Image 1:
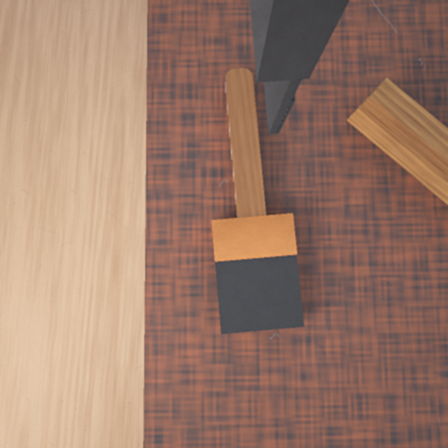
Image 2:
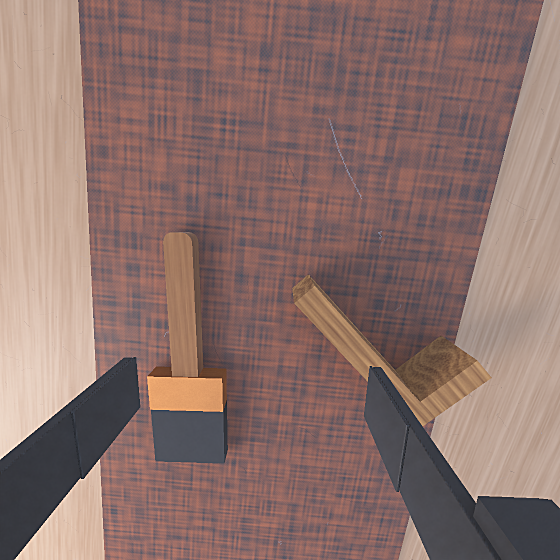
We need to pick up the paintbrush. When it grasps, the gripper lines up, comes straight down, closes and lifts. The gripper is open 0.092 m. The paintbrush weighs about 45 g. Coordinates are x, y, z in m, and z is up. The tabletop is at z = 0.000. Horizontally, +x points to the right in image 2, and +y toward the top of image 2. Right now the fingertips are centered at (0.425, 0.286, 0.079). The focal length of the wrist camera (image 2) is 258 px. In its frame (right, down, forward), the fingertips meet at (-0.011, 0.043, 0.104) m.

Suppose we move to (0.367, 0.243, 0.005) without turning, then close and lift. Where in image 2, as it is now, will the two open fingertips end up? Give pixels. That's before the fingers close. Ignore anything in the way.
(121, 374) and (248, 379)

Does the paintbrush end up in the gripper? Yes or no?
Yes

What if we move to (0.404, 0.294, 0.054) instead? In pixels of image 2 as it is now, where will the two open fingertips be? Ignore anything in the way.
(124, 338) and (309, 345)

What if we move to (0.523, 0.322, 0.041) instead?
(361, 276) and (540, 283)
